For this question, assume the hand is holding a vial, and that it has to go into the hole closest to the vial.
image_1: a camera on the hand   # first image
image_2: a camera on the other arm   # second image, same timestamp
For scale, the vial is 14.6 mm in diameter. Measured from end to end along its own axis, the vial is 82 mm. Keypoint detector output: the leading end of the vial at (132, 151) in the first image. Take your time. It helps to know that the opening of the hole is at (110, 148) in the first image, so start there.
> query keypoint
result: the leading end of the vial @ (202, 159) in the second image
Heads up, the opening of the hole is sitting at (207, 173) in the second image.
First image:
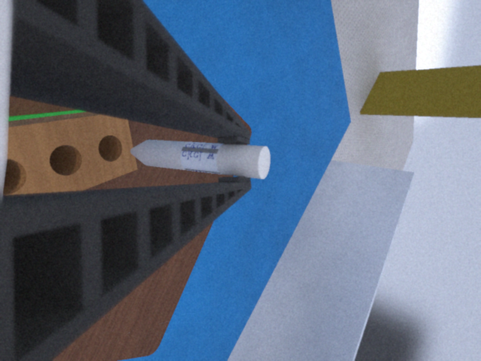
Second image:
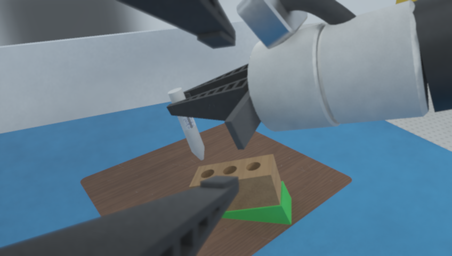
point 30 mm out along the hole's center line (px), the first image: (146, 151)
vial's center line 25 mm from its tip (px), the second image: (194, 139)
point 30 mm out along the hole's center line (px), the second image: (198, 151)
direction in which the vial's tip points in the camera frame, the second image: [0.30, 0.87, 0.39]
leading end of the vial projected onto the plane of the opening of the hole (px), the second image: (207, 173)
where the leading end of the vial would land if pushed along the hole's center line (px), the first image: (111, 149)
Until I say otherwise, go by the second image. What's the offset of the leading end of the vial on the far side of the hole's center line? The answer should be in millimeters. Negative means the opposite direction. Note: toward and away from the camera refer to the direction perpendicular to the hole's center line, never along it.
0.5
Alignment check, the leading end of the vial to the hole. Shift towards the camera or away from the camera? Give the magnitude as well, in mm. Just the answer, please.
0.5 mm towards
